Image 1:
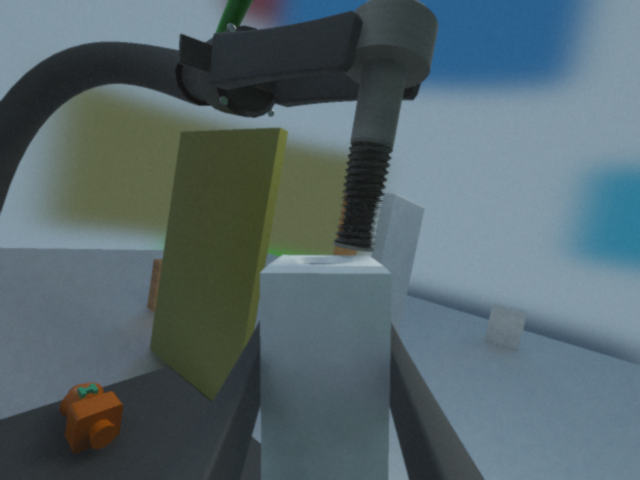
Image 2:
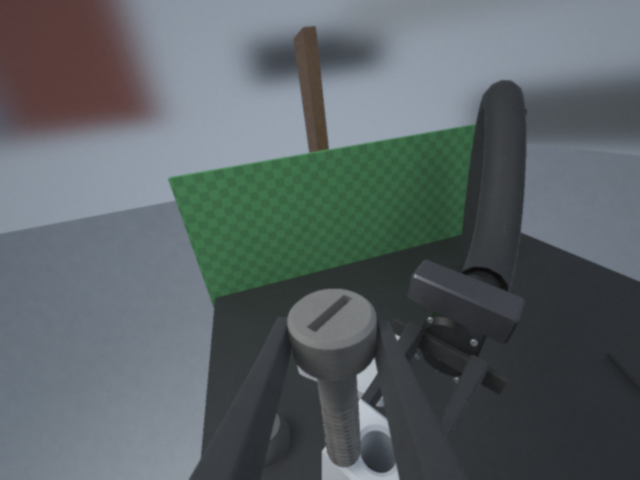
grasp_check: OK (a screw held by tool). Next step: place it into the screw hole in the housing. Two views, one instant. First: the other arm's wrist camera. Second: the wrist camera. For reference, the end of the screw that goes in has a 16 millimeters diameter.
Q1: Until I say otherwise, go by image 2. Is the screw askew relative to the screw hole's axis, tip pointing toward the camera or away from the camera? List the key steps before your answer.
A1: Tip at x=343, y=449
50 mm back along its center line: x=336, y=370
If it were straight, that would be at x=349, y=387
The difference has a component of 13.0 px away from the camera
At about 2.51 px/mm, that's 13.0 / 2.51 = 5.2 mm
Its tail end leans asin(5.2 / 50) = 6° that way, so its tip points toward the camera
Final answer: toward
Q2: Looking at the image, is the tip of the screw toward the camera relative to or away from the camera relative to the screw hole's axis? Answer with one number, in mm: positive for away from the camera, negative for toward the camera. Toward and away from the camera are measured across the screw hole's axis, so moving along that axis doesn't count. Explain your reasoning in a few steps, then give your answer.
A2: Image 2: tip at x=343, y=449, screw hole at x=378, y=448
Image 1: tip at x=353, y=247, screw hole at x=321, y=260
Let g be the gap along the axis, d the offset away from image 2's camera, and s the offset to the right in image 2
s ≈ -15.3 mm
In image 2 it looks -6.1 mm out along the axis: 0.39 g + 0.91 d + 0.11 s = -6.1
In image 1 it looks 4.6 mm out along the axis: 0.99 g - 0.11 d - 0.04 s = 4.6
Solving: g = 3.3 mm, d = -6.3 mm
Final answer: -6.3
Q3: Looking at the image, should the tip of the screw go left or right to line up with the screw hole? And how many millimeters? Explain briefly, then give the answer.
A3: Tip at x=343, y=449, screw hole at x=378, y=448
Gap along the axis ≈ 3.3 mm
Pushed straight in, it lands at x=343, y=452
Its miss has a component of 34.6 px left
Scale that way ≈ 2.26 px/mm
Offset = 34.6 / 2.26 = 15.3 mm
Final answer: right, 15.3 mm
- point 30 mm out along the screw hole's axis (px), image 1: x=321, y=169
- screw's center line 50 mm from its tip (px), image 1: x=377, y=109
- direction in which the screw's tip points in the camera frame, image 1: [-0.16, 0.98, 0.10]
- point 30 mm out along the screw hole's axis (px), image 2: x=386, y=416
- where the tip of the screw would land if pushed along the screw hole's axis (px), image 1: x=353, y=256
